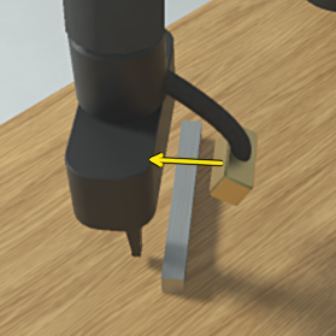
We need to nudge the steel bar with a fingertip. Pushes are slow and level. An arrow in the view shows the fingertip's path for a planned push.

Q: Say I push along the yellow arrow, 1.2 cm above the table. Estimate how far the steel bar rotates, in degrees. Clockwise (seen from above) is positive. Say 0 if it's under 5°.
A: -26
